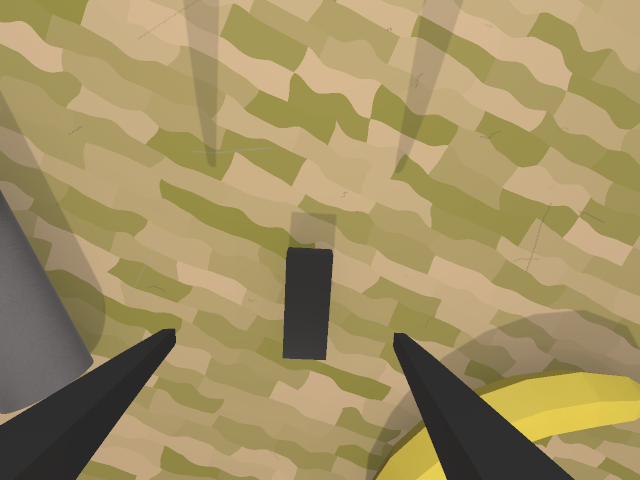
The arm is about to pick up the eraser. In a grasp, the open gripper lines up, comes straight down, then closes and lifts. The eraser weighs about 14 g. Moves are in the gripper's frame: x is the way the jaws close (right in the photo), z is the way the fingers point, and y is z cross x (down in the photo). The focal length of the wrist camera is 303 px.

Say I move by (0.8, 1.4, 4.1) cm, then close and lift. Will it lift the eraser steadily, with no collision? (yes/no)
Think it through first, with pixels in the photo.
Open fingertips: (226, 320) and (387, 324)
Their height above the table: 0.6 cm
Way in: clear.
The fingers overlap it by 0.7 cm from their tips.
Width at the pads: 2.2 cm
Once gripped, the pads press on it head-on.
Weight: about 14 g
Center of mass: (307, 303), 1.1 cm horizontally from the middle of where it's gripped
The pads can hold that.
Answer: yes
